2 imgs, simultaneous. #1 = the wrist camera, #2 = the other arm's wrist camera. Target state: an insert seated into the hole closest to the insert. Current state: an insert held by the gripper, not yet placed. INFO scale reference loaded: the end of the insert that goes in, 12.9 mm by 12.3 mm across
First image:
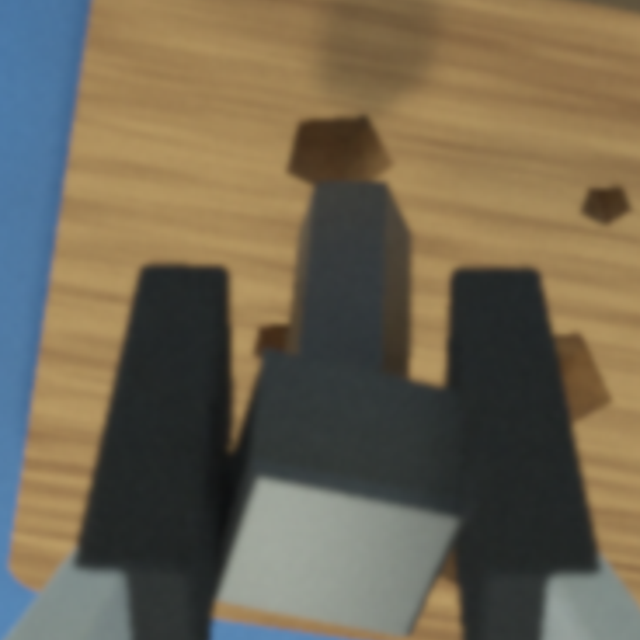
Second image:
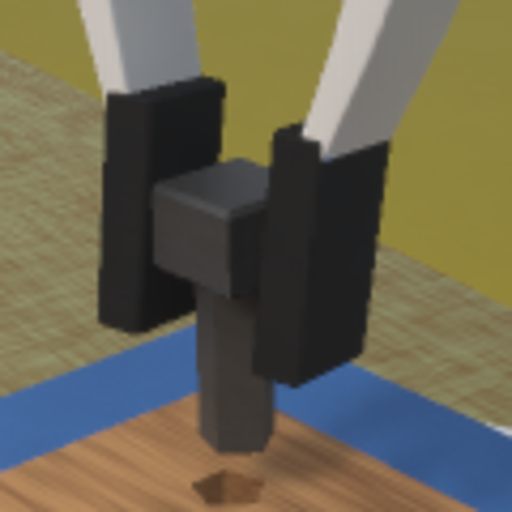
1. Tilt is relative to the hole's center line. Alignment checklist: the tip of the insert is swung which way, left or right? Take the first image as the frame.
right
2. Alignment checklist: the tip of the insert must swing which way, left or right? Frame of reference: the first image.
left
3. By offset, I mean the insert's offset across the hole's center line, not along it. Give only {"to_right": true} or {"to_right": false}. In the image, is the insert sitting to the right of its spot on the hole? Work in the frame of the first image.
{"to_right": true}
